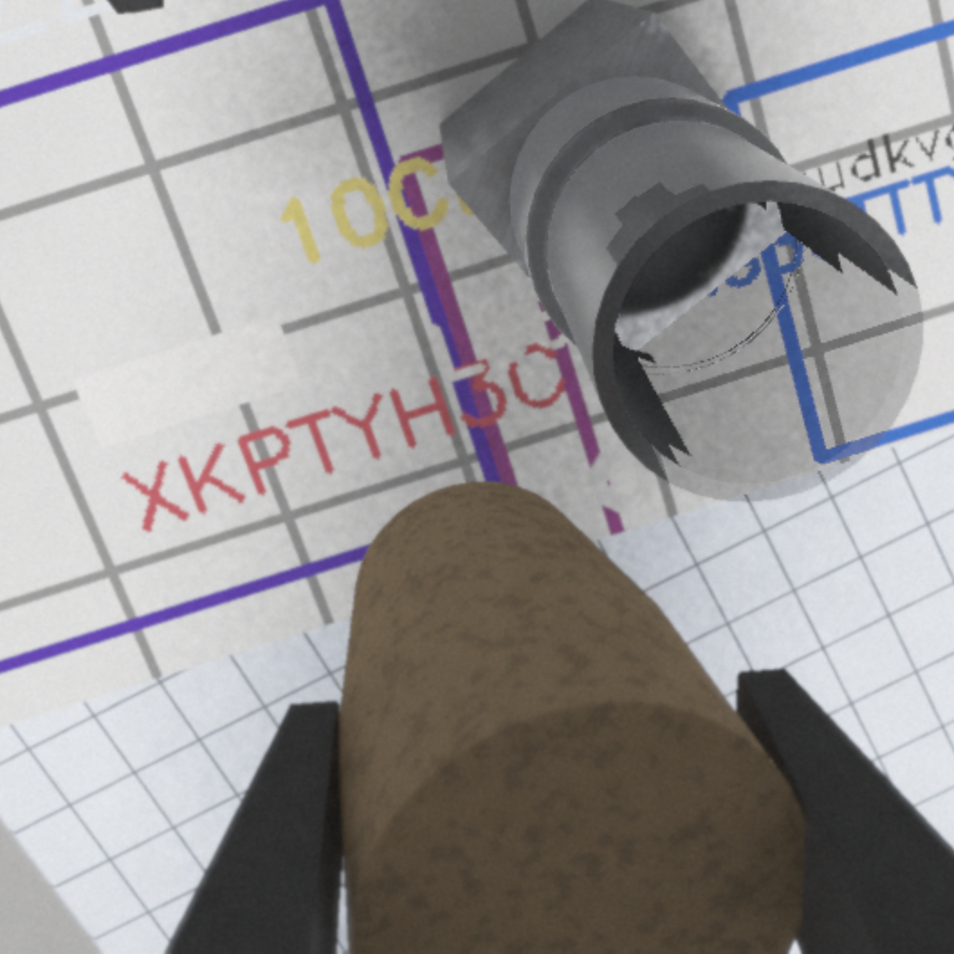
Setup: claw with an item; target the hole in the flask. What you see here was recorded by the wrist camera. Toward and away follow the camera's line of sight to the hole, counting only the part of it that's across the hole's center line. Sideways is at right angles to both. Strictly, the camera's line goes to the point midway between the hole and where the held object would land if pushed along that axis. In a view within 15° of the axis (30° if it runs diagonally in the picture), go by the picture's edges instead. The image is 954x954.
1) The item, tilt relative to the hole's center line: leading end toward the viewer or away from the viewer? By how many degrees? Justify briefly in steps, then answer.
Leading end at x=473, y=591
30 mm back along its center line: x=540, y=778
If it were straight, that would be at x=491, y=779
The difference has a component of 18.7 px away from the viewer
At about 11.27 px/mm, that's 18.7 / 11.27 = 1.7 mm
Its rear end leans asin(1.7 / 30) = 3° that way, so its leading end points toward the viewer
So: Toward, 3°
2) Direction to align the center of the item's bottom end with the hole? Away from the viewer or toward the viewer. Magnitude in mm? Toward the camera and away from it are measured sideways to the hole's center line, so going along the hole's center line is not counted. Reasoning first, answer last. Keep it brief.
Leading end at x=473, y=591, hole at x=759, y=346
Gap along the axis ≈ 8.5 mm
Pushed straight in, it lands at x=469, y=552
Its miss has a component of 85.5 px away from the viewer
Scale that way ≈ 8.87 px/mm
Offset = 85.5 / 8.87 = 9.6 mm
So: Toward, 9.6 mm
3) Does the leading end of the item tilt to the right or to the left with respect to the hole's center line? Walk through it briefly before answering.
Leading end at x=473, y=591
30 mm back along its center line: x=540, y=778
If it were straight, that would be at x=491, y=779
The difference has a component of 43.5 px to the right
At about 12.91 px/mm, that's 43.5 / 12.91 = 3.4 mm
Its rear end leans asin(3.4 / 30) = 7° that way, so its leading end points to the left
So: Left
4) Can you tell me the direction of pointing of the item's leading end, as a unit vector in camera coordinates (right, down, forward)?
[-0.20, -0.26, 0.94]
